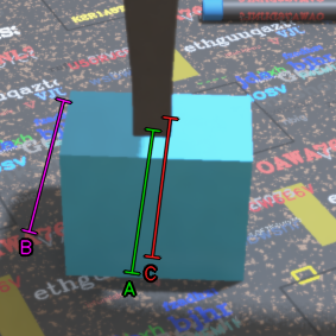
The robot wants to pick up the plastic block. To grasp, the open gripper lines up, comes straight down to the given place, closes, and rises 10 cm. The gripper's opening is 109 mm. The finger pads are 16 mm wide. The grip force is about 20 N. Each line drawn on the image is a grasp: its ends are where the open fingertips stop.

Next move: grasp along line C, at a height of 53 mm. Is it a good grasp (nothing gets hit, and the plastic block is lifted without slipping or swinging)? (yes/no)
yes
